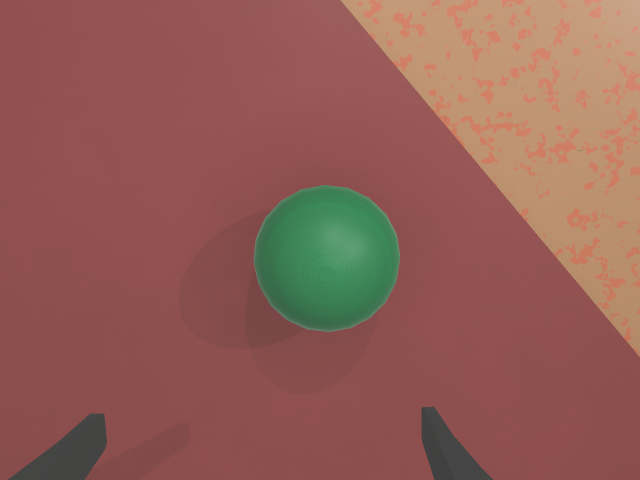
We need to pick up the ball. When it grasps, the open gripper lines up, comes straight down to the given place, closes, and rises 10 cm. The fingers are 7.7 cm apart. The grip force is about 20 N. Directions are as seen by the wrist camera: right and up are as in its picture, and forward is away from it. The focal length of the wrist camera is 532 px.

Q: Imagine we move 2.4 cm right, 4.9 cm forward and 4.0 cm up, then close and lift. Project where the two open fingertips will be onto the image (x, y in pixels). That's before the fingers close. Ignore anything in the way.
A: (234, 258) and (464, 254)

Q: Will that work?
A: Yes

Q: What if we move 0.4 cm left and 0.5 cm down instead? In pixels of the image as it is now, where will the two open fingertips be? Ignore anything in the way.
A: (87, 447) and (403, 441)

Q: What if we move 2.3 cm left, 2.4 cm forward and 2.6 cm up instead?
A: (60, 308) and (327, 302)

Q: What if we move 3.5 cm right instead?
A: (248, 428) and (564, 422)

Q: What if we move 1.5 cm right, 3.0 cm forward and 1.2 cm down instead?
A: (195, 434) and (452, 429)

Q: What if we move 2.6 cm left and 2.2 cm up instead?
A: (0, 340) and (315, 333)

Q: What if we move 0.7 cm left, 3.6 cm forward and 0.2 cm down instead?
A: (127, 394) and (375, 389)
